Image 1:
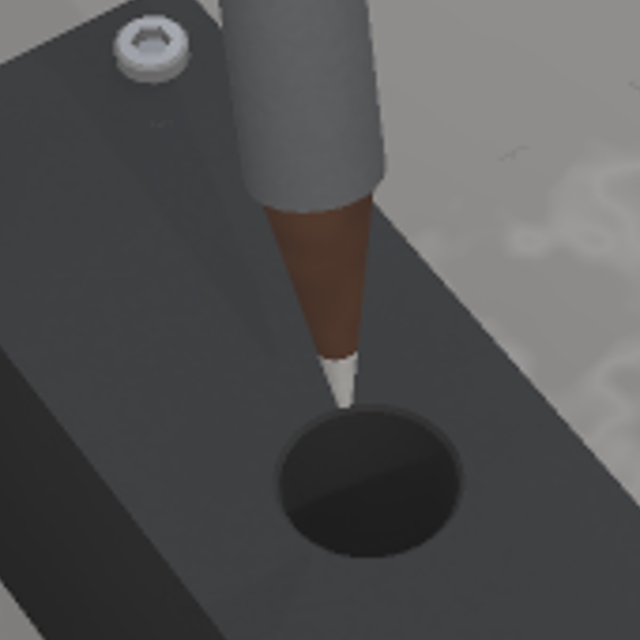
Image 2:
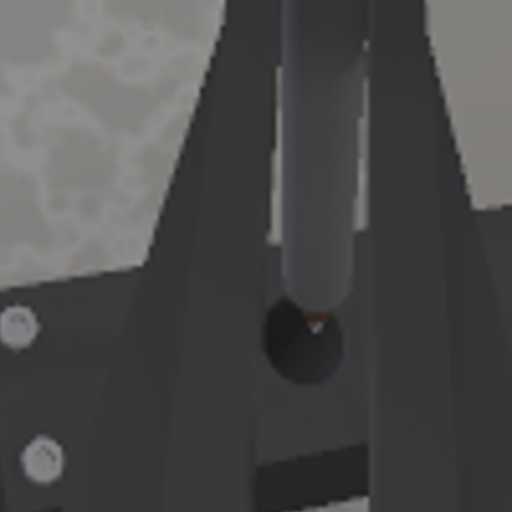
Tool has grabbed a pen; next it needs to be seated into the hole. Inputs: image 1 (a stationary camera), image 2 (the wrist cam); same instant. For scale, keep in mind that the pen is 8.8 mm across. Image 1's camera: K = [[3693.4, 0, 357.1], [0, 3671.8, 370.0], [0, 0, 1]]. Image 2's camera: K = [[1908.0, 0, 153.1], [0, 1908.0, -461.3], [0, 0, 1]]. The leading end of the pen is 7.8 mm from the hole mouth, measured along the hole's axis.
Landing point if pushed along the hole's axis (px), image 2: (297, 347)
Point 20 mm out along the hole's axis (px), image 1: (363, 295)
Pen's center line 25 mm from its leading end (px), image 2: (317, 255)
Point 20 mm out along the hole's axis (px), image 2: (352, 289)
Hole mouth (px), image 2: (304, 339)
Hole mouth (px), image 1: (368, 480)
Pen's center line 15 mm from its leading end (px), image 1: (319, 210)
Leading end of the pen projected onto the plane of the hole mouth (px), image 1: (347, 473)
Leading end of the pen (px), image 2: (315, 328)
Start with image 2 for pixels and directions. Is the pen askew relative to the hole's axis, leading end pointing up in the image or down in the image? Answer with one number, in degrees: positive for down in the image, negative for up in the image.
1
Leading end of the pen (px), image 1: (344, 404)
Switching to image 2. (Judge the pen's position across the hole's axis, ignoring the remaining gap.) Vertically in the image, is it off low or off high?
Low
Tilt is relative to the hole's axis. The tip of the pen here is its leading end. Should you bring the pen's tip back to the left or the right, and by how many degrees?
The left, 18°
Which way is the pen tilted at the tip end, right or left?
Right
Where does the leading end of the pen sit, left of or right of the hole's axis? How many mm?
1 mm left
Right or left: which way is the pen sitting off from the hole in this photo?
left
